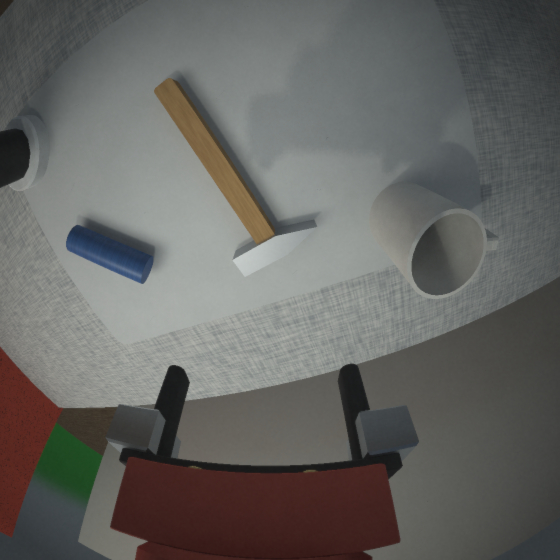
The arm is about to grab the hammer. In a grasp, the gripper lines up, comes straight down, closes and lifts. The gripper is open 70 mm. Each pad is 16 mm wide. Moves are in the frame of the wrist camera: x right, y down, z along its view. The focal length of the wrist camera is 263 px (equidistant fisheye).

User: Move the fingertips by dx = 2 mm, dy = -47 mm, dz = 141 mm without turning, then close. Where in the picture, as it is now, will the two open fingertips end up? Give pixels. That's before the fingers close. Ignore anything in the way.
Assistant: (237, 277) and (309, 275)

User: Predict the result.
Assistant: A finger catches its edge, and pushes it aside.
